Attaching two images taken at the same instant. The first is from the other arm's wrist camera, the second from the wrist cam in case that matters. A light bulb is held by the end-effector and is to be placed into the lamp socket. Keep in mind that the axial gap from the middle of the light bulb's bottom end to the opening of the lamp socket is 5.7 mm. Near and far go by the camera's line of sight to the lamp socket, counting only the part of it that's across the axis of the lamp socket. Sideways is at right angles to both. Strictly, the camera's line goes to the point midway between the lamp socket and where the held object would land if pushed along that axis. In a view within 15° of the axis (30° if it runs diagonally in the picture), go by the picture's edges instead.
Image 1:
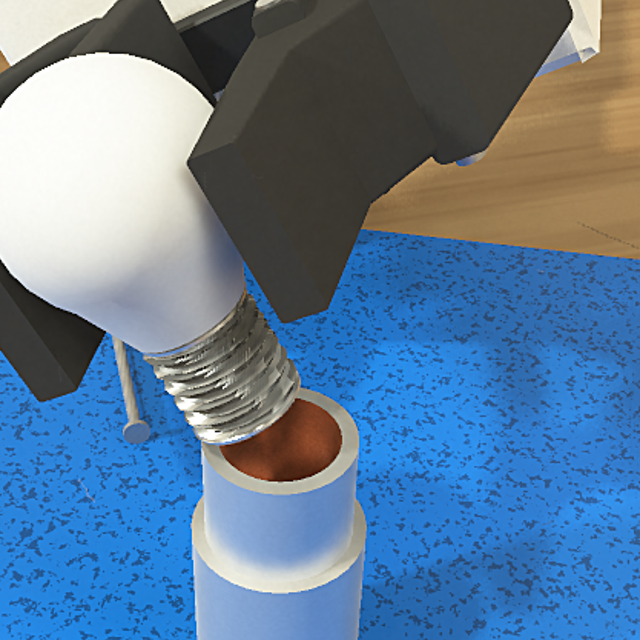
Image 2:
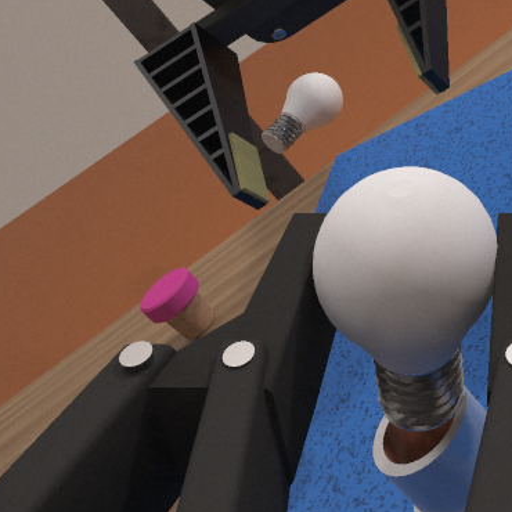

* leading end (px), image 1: [249, 406]
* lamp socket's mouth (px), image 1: [280, 437]
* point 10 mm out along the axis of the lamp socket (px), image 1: [280, 383]
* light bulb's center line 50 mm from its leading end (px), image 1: [51, 97]
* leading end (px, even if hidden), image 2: [422, 395]
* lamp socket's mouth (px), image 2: [419, 422]
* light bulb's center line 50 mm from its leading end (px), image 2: [401, 201]
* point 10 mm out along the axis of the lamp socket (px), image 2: [391, 392]
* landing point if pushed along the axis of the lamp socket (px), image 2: [437, 413]
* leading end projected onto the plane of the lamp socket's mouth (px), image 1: [249, 436]
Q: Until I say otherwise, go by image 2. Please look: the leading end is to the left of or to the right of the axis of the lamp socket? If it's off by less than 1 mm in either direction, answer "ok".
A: right
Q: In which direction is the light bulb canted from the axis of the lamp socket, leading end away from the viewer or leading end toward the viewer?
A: away
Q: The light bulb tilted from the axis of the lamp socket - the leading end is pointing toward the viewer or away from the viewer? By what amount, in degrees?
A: away, 21.2 degrees
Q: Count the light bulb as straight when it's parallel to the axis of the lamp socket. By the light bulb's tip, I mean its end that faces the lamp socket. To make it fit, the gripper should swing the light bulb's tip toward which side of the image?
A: Right
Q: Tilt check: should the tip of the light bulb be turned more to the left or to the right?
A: right
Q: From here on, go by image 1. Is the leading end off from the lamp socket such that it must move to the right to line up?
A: yes
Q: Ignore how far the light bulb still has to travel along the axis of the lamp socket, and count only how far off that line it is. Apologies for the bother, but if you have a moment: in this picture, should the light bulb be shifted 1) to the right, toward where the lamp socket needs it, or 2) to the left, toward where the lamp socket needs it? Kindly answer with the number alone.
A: 1
